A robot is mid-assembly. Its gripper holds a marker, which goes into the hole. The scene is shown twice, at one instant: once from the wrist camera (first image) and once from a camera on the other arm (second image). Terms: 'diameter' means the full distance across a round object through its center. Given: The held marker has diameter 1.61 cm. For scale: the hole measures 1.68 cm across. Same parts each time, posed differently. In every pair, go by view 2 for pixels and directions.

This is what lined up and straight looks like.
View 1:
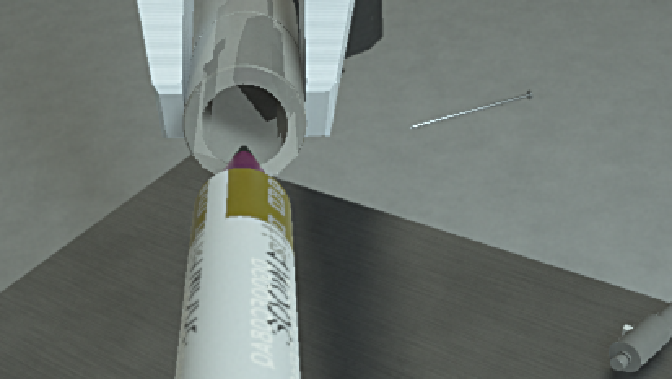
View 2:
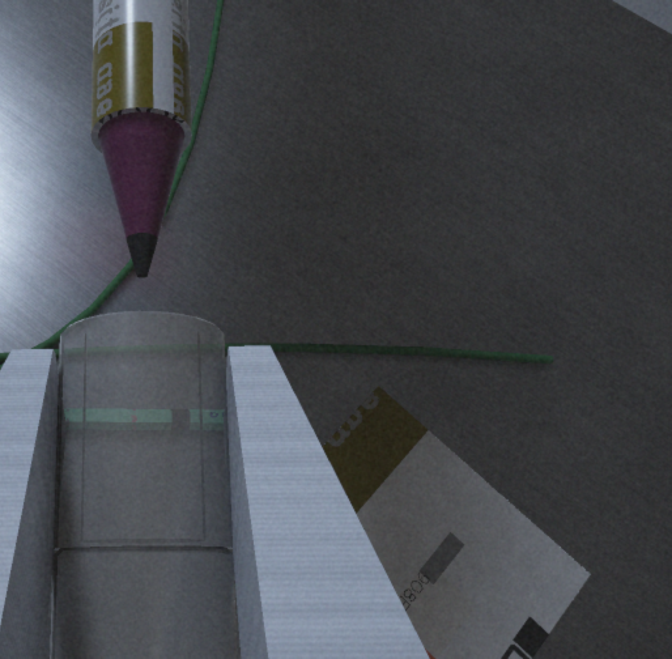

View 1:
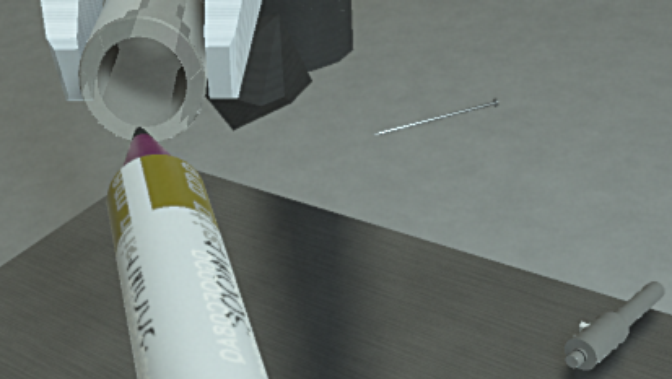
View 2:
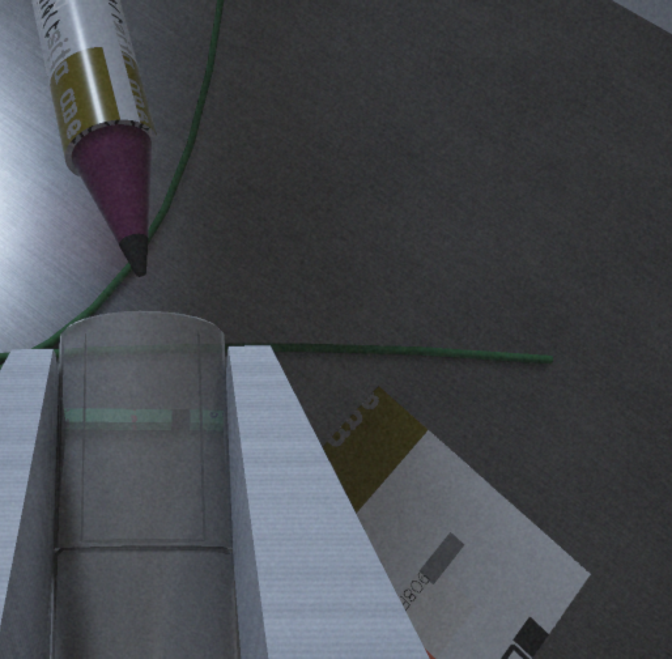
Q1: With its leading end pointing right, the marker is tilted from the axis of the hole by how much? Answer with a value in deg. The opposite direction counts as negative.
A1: 12
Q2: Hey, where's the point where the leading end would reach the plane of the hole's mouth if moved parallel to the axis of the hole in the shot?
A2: (141, 346)
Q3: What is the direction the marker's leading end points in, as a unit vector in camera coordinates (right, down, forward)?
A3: [0.21, 0.90, -0.39]
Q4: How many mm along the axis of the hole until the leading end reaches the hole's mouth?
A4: 11.8 mm
